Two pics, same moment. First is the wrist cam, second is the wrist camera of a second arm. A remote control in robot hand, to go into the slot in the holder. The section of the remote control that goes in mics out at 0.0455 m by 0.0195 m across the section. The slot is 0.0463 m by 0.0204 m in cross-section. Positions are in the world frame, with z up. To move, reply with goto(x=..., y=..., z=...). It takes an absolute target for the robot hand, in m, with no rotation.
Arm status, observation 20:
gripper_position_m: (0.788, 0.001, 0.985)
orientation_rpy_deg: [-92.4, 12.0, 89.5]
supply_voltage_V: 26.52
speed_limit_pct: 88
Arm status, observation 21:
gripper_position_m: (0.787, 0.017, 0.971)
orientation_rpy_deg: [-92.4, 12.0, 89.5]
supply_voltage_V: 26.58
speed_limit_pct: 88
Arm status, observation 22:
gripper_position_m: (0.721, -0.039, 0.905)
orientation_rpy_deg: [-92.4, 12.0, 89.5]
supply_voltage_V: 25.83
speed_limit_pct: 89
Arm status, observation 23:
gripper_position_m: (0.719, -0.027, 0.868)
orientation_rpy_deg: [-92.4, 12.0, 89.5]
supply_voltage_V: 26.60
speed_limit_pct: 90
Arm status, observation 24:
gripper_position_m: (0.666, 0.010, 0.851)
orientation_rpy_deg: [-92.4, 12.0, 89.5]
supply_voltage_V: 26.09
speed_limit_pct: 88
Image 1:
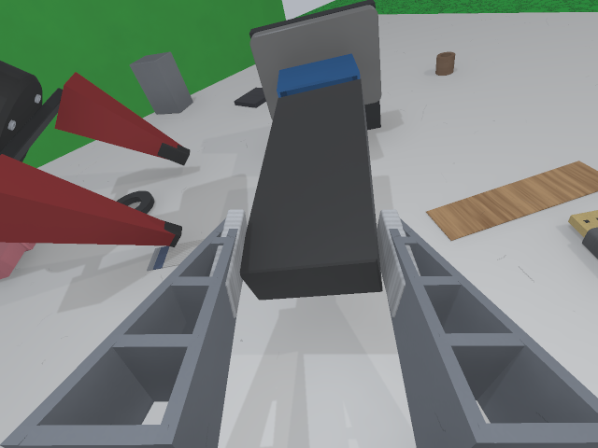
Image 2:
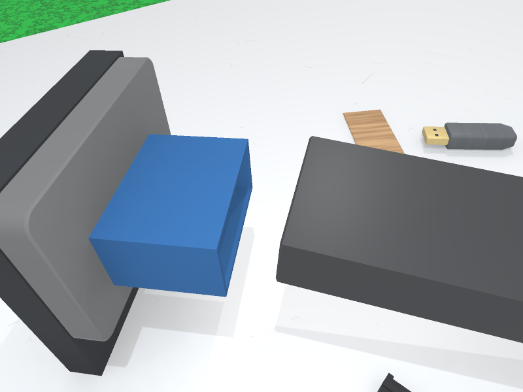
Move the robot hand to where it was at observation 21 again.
goto(x=0.787, y=0.017, z=0.971)
